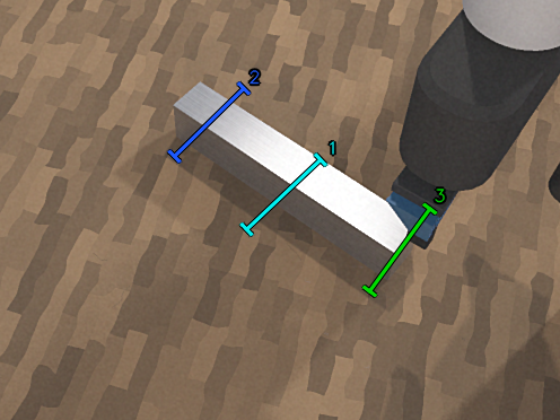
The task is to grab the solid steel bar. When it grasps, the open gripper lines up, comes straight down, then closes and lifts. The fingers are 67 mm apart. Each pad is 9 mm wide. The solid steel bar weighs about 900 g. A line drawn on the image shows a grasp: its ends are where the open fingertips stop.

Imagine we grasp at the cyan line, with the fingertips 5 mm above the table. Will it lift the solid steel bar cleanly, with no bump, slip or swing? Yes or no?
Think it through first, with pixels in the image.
Open fingertips: (246, 229) and (320, 159)
Way in: clear.
The fingers overlap it by 25 mm from their tips.
Width at the pads: 24 mm
Once gripped, the pads press on it head-on.
Weight: about 900 g
Center of mass: (290, 177), 1 mm horizontally from the middle of where it's gripped
The pads can hold that.
Answer: Yes
